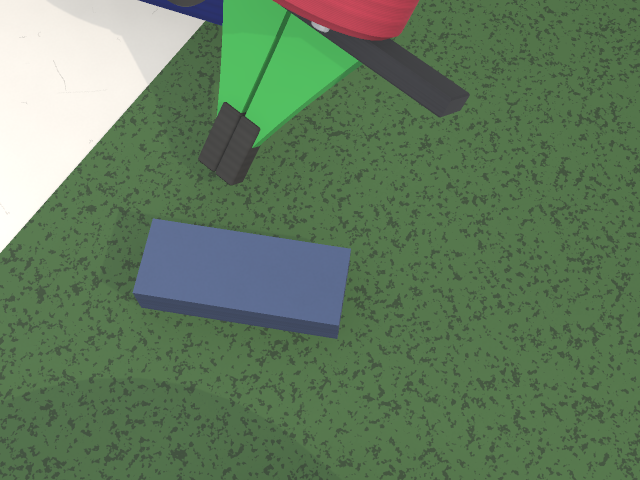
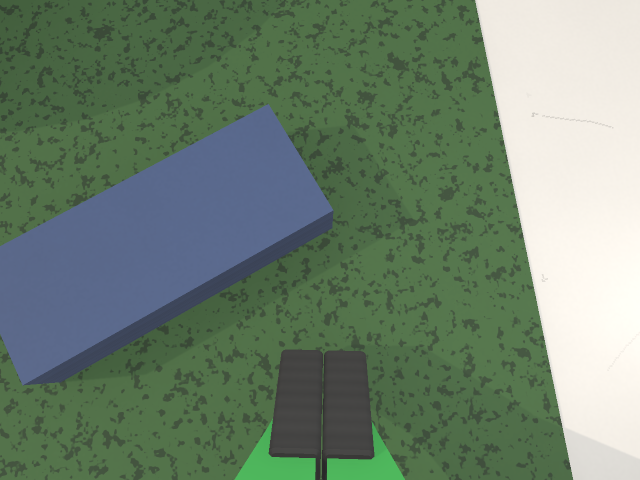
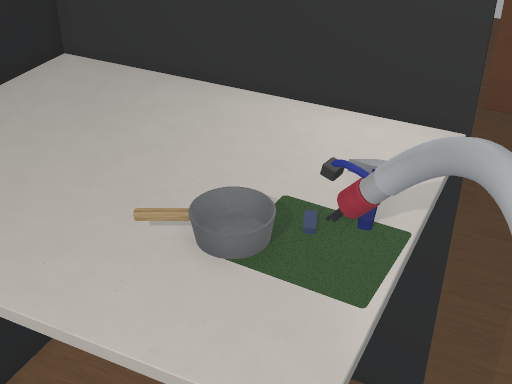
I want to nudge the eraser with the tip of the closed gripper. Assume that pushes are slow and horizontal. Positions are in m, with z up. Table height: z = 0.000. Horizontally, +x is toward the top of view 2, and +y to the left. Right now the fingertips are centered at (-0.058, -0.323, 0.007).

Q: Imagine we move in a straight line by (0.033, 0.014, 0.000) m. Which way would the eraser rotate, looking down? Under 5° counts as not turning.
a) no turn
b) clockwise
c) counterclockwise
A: c
